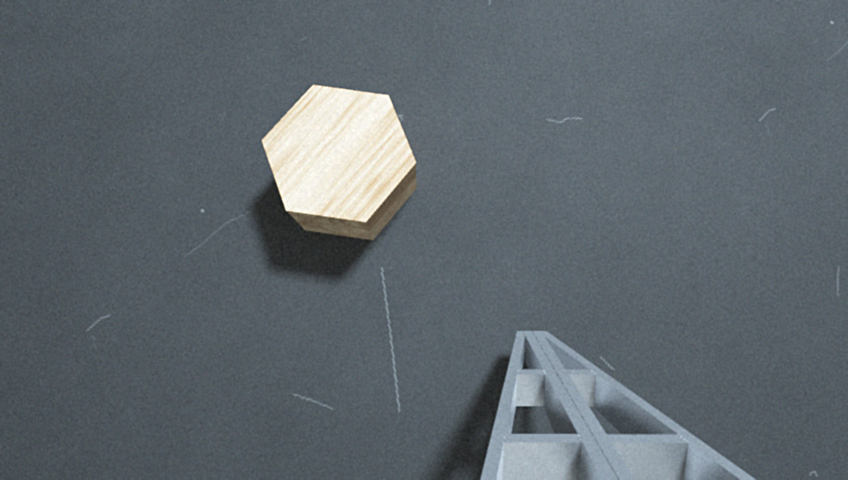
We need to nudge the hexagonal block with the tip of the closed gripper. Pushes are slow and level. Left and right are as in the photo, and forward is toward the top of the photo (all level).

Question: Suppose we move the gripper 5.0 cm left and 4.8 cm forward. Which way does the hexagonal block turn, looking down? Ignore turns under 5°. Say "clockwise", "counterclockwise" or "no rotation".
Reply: no rotation
